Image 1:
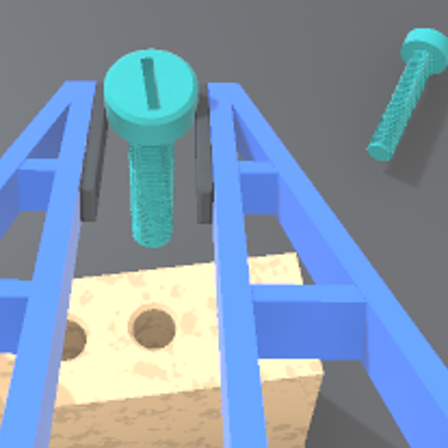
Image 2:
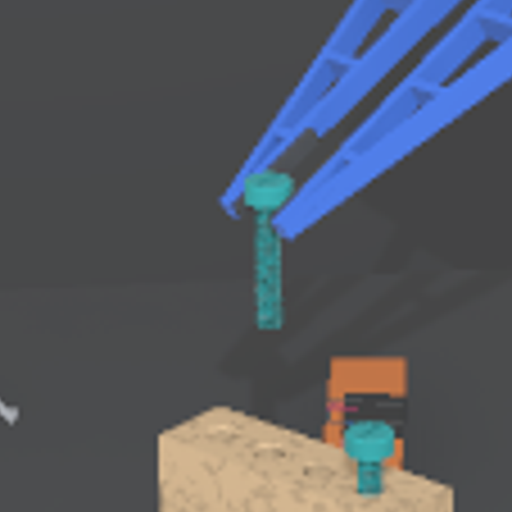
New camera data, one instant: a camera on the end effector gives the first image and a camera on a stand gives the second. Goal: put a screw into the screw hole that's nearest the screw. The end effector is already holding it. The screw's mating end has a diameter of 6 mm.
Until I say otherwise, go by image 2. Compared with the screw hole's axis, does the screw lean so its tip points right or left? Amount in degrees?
0°
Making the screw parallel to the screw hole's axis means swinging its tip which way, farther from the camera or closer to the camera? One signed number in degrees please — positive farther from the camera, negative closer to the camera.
0
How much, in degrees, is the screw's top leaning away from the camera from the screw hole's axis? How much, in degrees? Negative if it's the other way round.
0
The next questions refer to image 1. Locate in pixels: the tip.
(152, 231)
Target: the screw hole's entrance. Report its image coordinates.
(154, 327)
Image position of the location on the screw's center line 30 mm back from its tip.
(151, 109)
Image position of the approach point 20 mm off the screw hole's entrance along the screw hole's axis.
(153, 270)
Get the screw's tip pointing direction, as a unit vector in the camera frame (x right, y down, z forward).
[0.02, 0.59, 0.80]
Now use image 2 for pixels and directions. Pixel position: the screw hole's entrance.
(270, 451)
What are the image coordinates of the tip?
(269, 323)
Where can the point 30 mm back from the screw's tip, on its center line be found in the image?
(268, 202)
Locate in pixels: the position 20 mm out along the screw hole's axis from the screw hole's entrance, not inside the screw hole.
(269, 373)
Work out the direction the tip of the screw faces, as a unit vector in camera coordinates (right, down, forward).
[0.01, 0.94, 0.34]
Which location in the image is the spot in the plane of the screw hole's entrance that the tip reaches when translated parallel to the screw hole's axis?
(270, 450)
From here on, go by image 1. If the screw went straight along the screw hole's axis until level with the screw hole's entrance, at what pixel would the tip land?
(154, 328)
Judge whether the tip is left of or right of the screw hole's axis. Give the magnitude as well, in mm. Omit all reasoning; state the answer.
0 mm
